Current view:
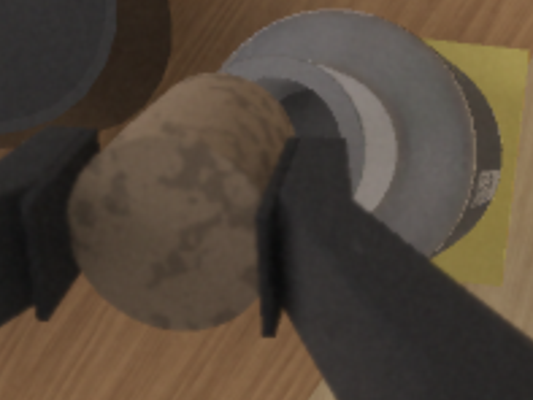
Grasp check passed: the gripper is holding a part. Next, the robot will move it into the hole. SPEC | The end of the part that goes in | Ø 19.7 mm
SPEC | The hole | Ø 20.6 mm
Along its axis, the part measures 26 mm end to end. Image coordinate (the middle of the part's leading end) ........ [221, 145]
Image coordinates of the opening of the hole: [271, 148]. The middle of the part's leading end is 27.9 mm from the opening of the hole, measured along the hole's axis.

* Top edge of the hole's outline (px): [274, 77]
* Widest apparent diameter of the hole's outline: 144 px
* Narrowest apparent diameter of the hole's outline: 137 px
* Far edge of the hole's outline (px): [203, 145]
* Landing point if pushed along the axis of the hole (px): [282, 148]
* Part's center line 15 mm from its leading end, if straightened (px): [177, 142]
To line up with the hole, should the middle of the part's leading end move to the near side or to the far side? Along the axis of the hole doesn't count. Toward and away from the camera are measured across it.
Far side
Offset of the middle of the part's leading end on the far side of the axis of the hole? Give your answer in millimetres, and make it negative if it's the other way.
-1.6
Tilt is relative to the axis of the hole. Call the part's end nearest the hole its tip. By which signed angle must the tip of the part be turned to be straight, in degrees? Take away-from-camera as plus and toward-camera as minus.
-7.0°
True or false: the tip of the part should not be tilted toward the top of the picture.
True
